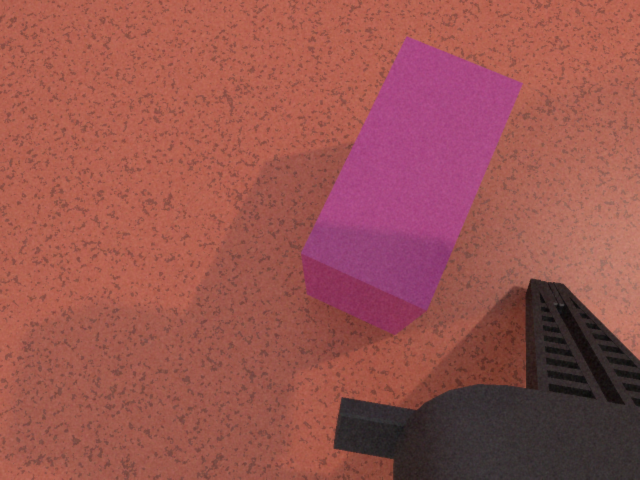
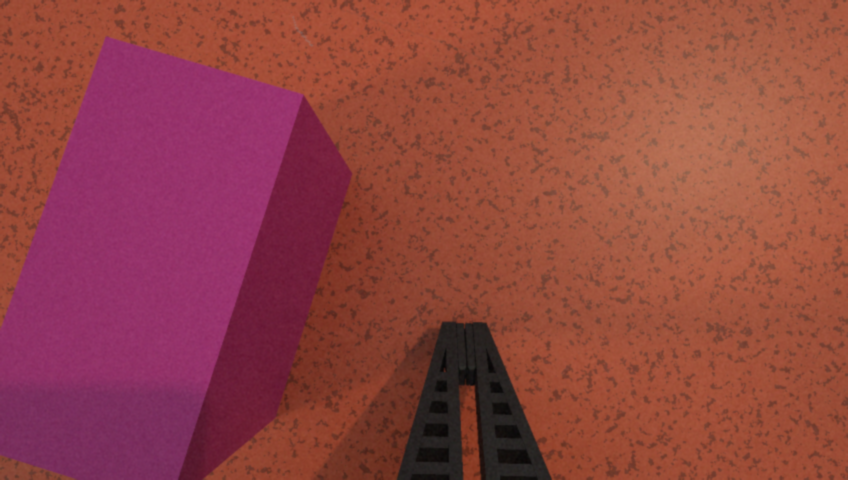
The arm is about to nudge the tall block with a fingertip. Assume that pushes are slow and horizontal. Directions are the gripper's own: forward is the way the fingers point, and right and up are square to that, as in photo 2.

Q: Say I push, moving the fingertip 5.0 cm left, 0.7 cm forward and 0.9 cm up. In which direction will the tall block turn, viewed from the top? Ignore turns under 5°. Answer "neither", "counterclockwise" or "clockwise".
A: neither
